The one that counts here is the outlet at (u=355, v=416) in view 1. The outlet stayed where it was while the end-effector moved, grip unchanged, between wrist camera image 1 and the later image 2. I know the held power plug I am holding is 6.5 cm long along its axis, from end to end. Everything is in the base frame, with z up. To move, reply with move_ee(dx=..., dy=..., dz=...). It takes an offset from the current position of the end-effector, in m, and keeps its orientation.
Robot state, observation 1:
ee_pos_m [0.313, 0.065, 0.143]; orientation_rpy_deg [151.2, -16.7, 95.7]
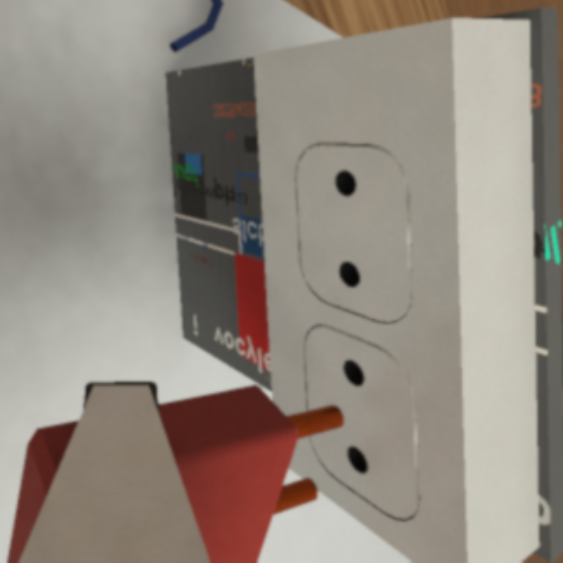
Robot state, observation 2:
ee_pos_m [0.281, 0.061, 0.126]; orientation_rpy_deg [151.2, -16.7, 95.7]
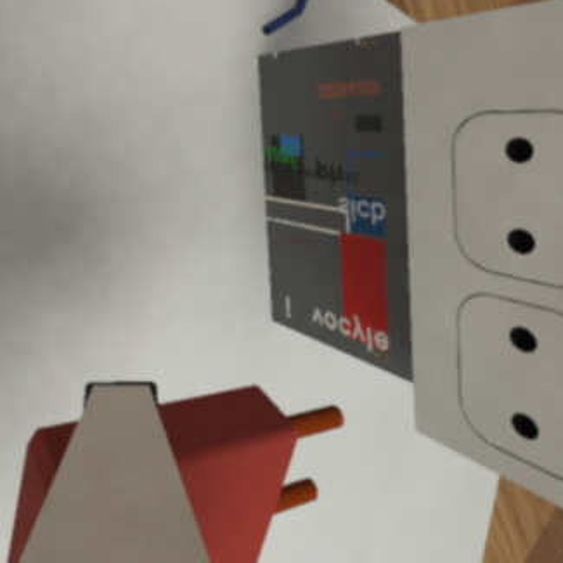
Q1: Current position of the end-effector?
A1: [0.281, 0.061, 0.126]
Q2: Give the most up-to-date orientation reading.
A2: [151.2, -16.7, 95.7]
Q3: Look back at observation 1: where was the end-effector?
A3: [0.313, 0.065, 0.143]
